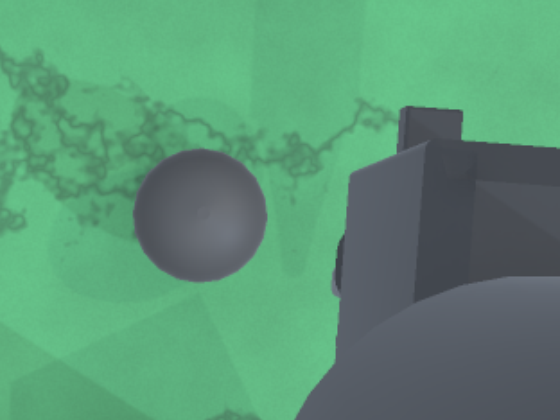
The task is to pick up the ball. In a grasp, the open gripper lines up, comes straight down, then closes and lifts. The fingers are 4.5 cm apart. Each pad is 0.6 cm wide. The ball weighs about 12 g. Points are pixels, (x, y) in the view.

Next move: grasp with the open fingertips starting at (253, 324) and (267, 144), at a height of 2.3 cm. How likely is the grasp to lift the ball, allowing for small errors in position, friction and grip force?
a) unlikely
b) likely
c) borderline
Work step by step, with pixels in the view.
Way in: clear.
The fingers overlap it by 0.6 cm from their tips.
They only catch its edge, so the first finger pushes it aside.
Answer: a
